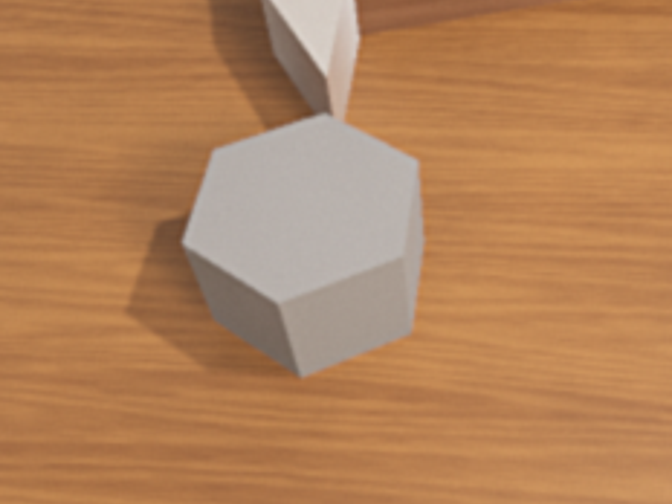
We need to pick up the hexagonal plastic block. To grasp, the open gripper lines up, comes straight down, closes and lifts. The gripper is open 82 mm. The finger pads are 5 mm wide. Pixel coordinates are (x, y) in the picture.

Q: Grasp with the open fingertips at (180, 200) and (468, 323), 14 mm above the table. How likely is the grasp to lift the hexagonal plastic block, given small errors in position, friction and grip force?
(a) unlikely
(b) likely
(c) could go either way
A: b
